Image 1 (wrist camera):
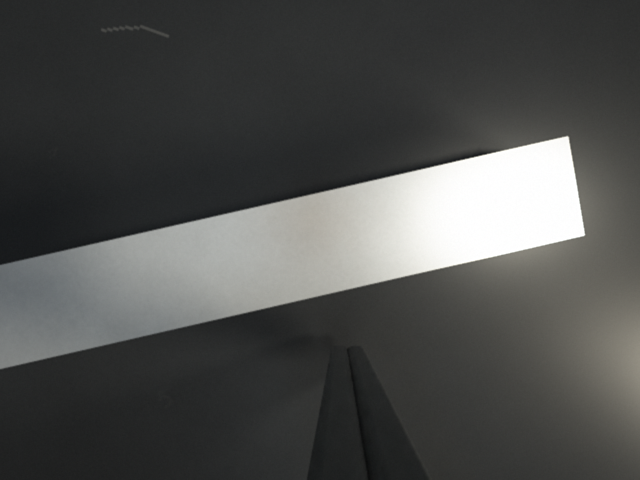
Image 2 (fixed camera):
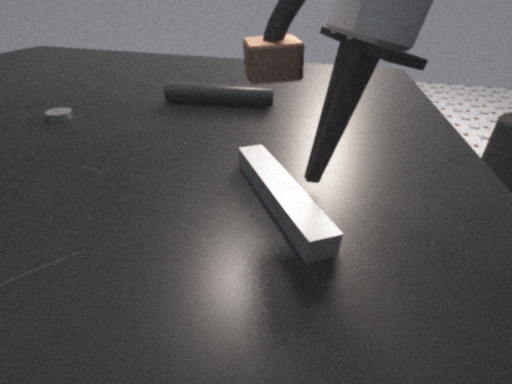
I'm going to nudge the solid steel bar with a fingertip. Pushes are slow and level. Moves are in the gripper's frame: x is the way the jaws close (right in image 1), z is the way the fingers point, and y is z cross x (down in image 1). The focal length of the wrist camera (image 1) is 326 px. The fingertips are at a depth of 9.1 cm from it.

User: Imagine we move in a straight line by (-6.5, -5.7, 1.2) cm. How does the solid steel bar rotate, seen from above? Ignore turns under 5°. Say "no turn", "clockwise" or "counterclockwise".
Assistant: clockwise

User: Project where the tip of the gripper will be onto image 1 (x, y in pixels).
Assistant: (101, 146)
